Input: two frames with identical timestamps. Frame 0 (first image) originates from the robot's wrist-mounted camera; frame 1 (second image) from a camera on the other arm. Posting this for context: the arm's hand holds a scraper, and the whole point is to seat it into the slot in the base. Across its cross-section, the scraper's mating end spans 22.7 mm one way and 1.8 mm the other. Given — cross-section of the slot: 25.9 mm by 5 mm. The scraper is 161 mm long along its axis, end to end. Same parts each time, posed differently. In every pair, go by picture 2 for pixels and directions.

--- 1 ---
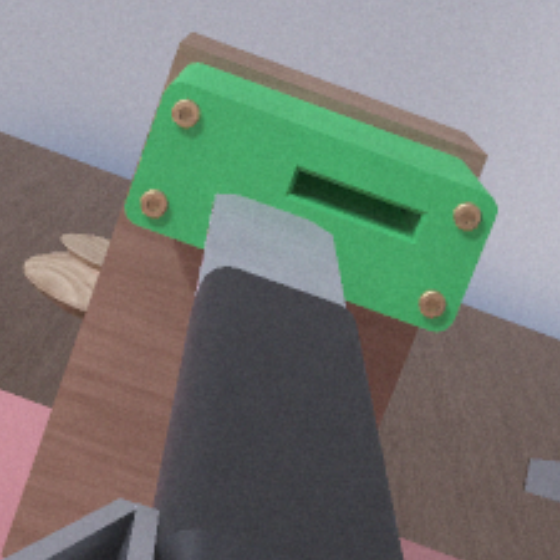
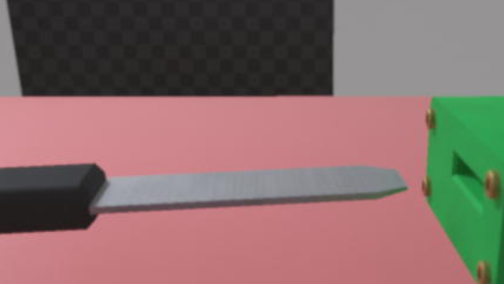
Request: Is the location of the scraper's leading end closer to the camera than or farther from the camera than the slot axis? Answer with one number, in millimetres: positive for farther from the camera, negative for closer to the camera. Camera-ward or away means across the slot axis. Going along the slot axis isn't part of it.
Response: 16.4
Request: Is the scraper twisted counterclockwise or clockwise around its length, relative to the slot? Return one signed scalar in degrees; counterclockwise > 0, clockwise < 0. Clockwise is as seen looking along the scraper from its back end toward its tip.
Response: 0
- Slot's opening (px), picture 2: [466, 180]
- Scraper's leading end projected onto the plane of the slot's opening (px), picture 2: [449, 178]

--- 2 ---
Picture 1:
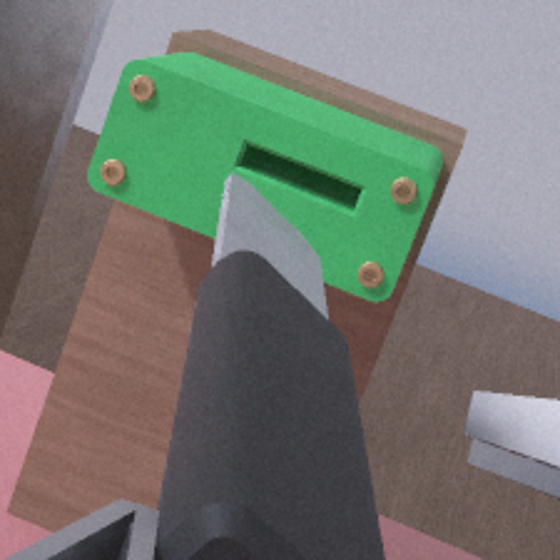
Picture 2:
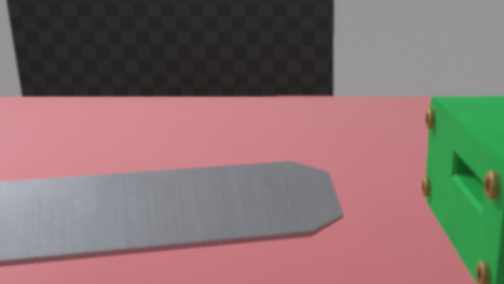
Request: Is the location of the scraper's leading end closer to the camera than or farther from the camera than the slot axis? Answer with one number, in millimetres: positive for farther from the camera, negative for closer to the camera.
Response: 0.9
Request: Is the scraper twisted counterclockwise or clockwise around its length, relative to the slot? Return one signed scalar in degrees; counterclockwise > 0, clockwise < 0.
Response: -25
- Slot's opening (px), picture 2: [466, 180]
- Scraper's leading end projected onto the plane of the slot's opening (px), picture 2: [465, 191]

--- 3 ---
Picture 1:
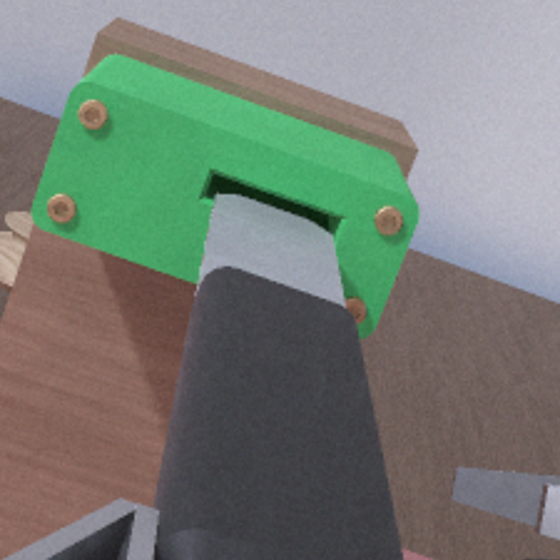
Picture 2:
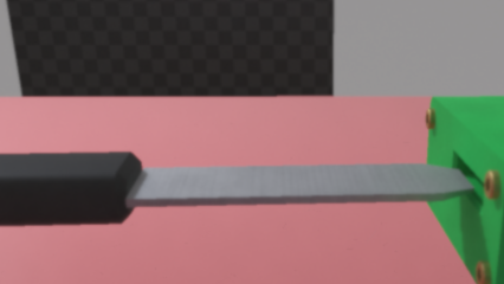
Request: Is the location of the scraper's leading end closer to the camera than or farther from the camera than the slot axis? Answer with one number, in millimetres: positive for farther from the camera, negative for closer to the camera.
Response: 0.0
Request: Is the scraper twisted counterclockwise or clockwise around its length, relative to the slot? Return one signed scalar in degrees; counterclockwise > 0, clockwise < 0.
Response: 0
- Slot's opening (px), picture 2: [466, 180]
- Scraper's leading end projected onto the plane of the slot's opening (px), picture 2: [466, 180]

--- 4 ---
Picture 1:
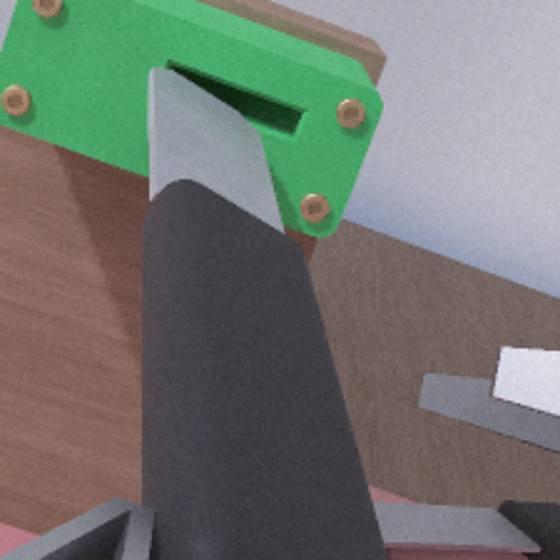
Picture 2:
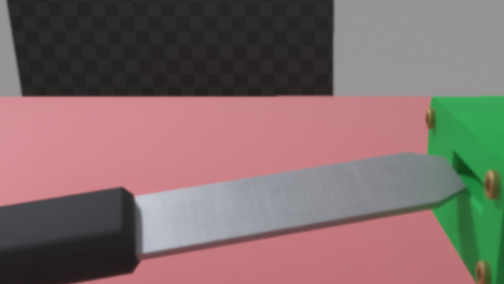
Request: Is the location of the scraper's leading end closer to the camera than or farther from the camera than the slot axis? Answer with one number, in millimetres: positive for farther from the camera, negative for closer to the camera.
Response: 5.6
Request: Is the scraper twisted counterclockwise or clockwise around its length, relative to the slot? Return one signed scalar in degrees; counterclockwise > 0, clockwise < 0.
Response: -14
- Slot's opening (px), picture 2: [466, 180]
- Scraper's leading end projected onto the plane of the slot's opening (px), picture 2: [460, 172]

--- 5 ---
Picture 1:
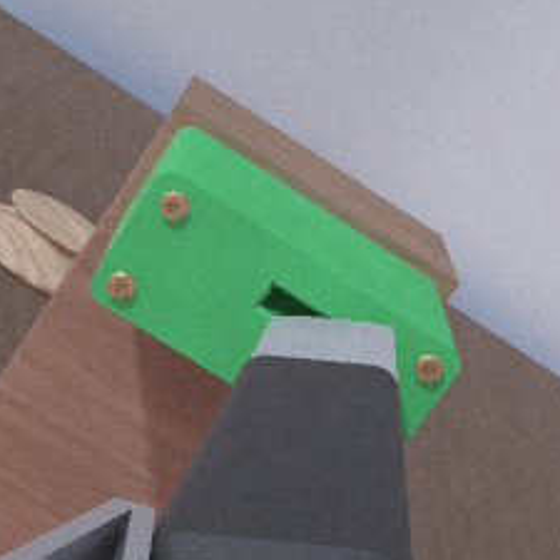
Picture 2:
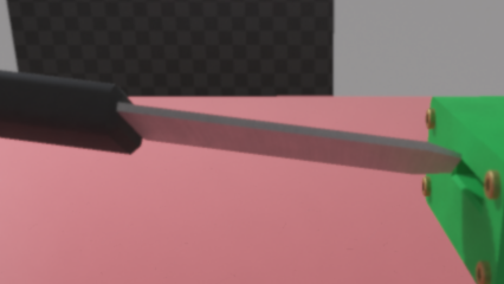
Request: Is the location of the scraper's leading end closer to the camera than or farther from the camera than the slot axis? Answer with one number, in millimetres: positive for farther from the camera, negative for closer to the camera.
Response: -1.0
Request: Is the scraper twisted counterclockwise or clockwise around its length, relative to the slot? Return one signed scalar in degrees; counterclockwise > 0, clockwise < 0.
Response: 29
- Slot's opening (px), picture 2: [466, 180]
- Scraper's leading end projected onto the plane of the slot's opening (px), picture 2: [467, 163]
